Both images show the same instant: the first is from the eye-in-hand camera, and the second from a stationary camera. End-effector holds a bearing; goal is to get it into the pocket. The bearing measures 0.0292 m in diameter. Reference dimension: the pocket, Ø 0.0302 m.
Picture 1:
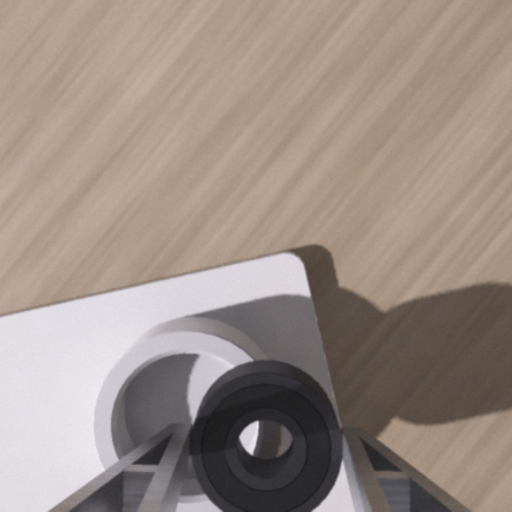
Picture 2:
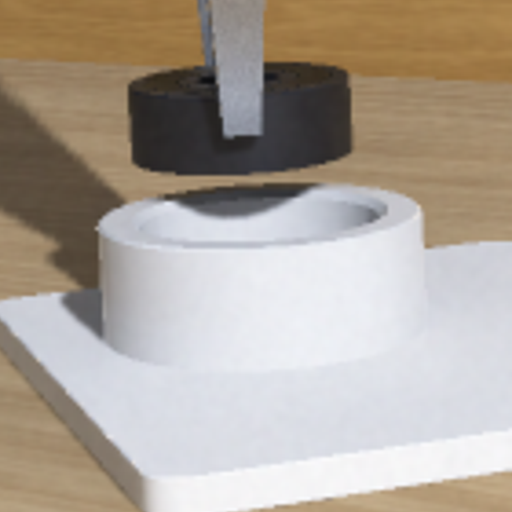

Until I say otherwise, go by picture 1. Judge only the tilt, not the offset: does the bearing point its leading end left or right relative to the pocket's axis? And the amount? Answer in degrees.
0.5° right
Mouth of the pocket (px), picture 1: [186, 426]
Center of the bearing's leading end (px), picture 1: [266, 431]
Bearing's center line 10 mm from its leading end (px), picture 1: [266, 449]
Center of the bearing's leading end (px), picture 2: [242, 153]
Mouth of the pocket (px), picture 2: [259, 213]
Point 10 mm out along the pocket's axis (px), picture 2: [255, 135]
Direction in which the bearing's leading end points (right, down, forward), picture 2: [0.06, 0.99, 0.15]
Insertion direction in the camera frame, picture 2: [0.05, 0.99, 0.15]
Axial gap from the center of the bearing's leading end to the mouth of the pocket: 4.8 mm
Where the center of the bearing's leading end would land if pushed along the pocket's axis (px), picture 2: [244, 189]
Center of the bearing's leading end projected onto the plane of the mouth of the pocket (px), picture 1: [266, 424]
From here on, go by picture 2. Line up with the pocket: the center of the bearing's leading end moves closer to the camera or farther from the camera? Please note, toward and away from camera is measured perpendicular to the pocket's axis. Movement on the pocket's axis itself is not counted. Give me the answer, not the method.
Closer
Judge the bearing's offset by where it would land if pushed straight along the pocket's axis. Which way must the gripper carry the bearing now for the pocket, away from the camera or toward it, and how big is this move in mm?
Toward the camera, 16.6 mm.
